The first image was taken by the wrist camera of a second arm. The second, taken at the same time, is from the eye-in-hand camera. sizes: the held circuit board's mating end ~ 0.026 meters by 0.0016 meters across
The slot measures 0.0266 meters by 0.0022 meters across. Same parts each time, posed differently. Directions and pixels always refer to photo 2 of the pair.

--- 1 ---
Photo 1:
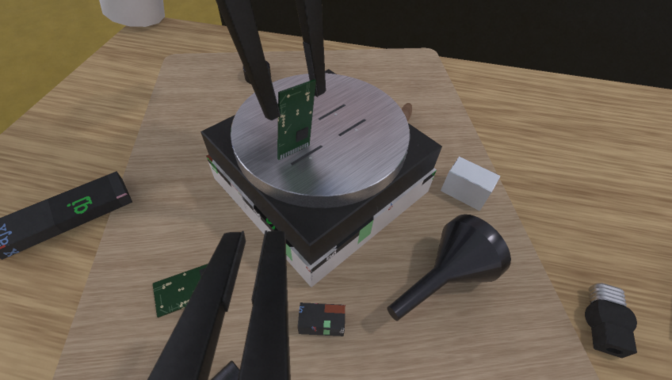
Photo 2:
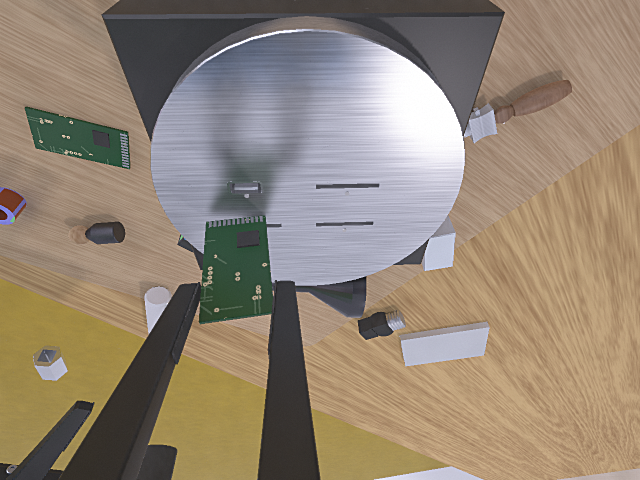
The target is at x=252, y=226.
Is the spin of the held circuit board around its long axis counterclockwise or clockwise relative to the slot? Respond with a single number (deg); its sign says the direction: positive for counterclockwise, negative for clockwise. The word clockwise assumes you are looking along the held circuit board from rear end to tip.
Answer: 0
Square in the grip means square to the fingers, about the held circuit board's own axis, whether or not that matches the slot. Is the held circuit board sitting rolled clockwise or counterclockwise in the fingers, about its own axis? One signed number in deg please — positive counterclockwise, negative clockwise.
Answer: 0
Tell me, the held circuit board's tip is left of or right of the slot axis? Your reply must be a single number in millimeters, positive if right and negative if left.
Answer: -7.6
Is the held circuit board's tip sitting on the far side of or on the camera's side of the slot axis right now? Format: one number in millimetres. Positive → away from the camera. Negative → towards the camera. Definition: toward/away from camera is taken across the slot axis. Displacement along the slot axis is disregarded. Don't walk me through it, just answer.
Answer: -4.4
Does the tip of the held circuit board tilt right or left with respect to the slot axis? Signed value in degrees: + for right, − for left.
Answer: -7

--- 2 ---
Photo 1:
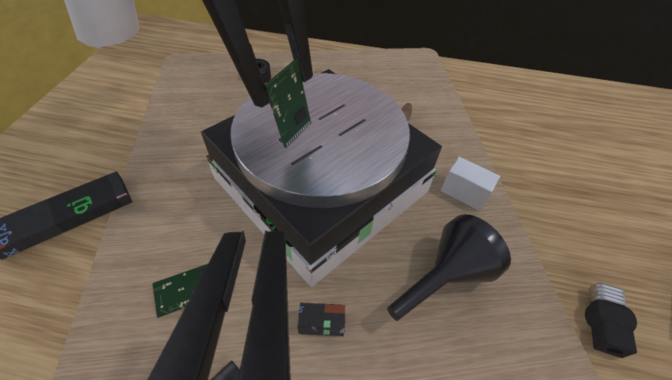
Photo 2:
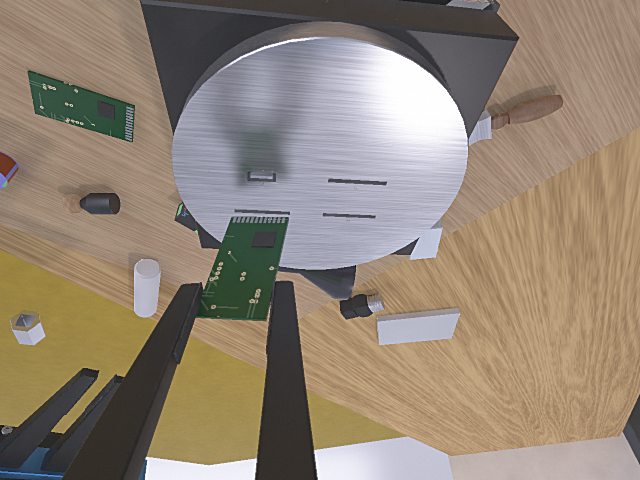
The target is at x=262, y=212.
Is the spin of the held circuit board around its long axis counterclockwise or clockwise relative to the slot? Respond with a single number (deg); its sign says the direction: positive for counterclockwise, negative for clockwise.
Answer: 11
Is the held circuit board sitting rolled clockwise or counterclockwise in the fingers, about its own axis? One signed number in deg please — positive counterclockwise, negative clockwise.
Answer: 5
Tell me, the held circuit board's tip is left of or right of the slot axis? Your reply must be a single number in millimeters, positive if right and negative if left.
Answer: -0.8
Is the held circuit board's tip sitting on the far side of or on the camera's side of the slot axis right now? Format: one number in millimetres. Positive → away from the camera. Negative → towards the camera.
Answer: -8.6
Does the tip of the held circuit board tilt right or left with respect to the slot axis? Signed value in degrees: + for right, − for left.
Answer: 8

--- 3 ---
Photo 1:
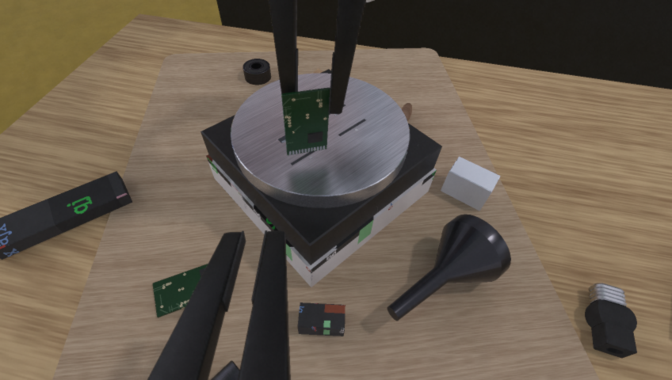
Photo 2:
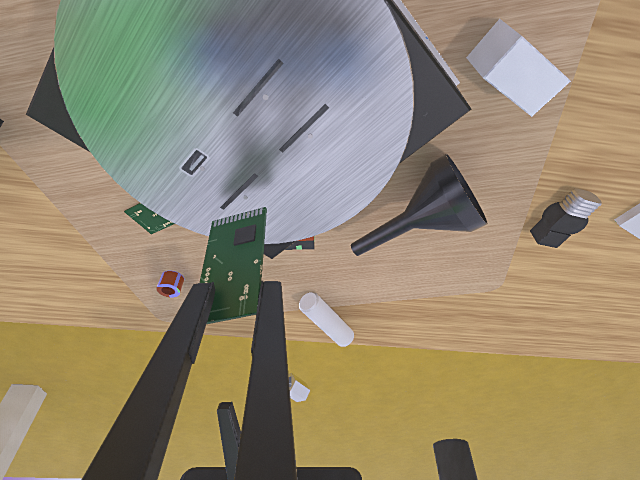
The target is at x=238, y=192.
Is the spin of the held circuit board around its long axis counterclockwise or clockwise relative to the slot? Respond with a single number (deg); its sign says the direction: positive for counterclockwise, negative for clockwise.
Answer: -27
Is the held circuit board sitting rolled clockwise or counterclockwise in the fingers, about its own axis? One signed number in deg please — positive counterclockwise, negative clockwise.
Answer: 19
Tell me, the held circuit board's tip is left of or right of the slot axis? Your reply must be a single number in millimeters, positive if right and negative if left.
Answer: 2.6
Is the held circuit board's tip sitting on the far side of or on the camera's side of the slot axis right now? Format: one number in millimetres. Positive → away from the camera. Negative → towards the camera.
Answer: 4.8
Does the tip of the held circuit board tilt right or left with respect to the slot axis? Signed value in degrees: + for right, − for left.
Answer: -3

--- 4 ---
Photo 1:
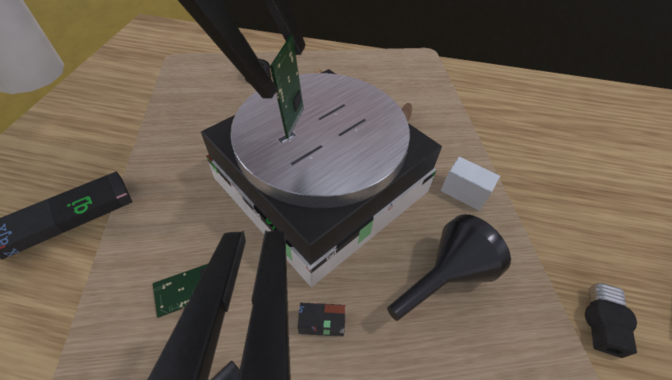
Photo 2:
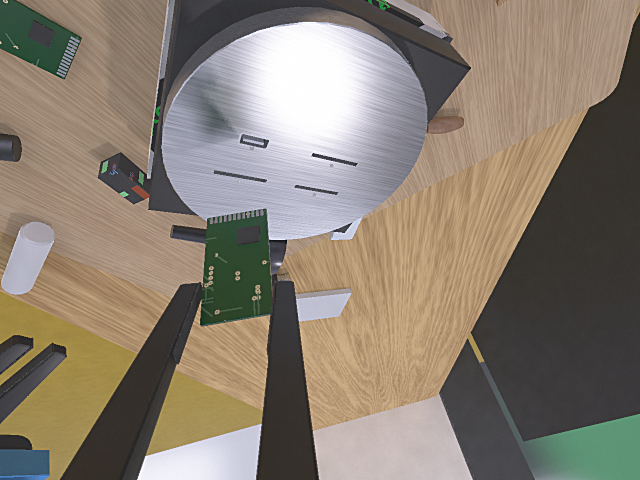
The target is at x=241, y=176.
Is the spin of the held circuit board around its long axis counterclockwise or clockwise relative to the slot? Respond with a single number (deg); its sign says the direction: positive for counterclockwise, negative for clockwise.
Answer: 30
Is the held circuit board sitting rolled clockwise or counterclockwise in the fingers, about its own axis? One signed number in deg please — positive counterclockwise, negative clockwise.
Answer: 6
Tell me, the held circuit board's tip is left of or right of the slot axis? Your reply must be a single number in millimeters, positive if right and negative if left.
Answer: -3.8
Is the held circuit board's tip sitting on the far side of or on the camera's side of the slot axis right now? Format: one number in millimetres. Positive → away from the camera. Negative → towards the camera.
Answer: -5.0
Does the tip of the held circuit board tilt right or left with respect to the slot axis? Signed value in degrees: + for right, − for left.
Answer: 5
